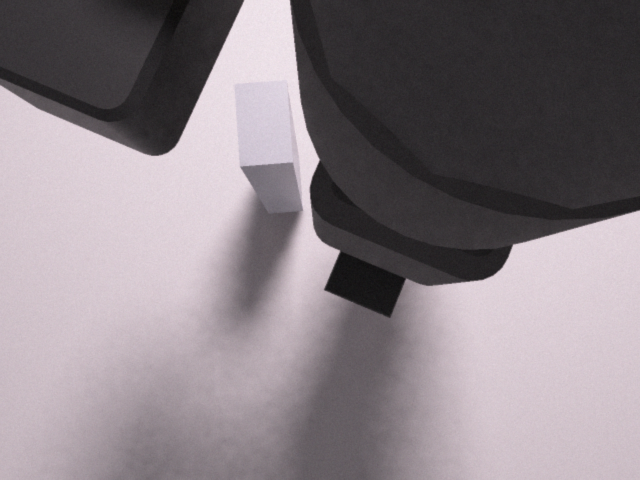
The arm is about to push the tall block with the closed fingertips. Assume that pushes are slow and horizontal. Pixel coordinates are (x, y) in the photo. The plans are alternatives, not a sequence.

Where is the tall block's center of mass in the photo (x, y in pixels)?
(275, 160)

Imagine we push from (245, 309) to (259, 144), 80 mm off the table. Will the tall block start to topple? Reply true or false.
true

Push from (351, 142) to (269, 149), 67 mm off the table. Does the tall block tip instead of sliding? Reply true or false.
true
